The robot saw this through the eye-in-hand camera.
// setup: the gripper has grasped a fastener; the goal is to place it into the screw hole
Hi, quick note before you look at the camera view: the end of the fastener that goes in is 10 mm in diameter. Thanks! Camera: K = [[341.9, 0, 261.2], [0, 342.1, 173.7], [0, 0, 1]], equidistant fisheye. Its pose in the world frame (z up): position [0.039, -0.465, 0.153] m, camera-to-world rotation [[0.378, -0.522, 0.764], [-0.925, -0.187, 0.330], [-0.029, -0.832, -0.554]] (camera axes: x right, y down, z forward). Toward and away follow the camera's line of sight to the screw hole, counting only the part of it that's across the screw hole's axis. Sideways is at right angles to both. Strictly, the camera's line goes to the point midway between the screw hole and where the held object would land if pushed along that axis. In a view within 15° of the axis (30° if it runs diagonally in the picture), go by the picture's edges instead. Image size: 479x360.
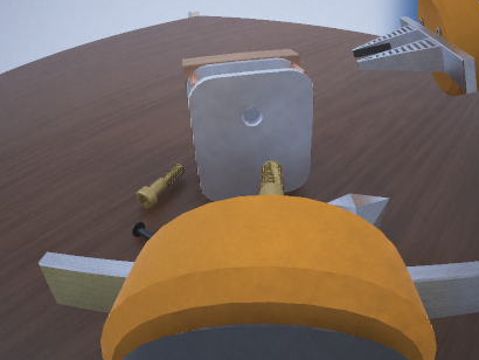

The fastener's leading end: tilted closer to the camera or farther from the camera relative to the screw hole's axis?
Farther
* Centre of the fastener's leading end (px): [271, 170]
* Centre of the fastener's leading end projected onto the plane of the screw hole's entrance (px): [245, 114]
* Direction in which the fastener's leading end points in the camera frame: [0.03, -0.43, 0.90]
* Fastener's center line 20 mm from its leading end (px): [271, 190]
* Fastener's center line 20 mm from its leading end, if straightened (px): [284, 195]
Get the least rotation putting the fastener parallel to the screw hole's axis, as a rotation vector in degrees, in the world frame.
[5, -7, 15]
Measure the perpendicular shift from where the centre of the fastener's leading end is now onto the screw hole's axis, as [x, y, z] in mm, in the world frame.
[2.7, -3.7, -2.3]
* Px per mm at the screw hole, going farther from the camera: 1.4
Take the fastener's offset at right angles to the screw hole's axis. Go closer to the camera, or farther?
Farther.
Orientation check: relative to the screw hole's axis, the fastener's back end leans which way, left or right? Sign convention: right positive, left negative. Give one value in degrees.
-10.5
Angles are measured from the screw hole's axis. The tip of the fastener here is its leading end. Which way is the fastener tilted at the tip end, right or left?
Right
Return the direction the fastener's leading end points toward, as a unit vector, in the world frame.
[0.93, 0.35, -0.14]
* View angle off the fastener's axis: 24.8 degrees
